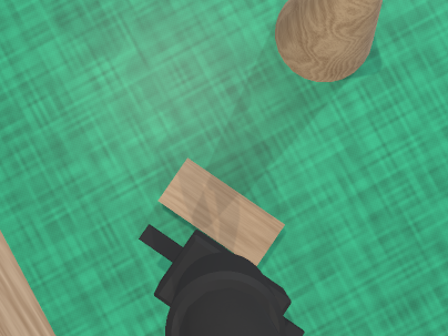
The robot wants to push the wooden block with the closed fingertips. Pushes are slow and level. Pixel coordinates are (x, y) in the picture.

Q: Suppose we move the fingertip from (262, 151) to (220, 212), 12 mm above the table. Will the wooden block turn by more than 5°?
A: No
